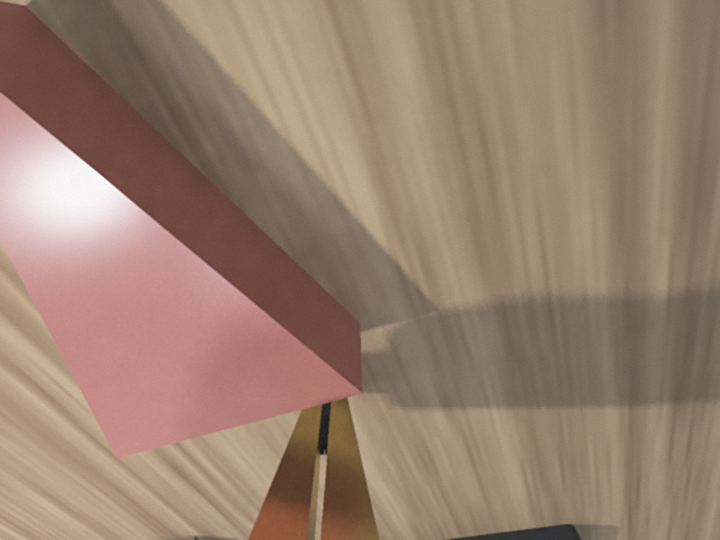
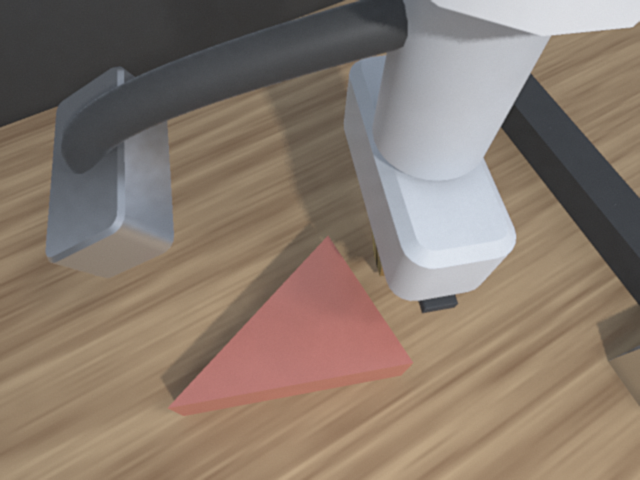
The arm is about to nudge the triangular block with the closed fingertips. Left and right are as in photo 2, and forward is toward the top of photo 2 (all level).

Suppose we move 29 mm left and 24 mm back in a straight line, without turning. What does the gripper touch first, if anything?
The triangular block
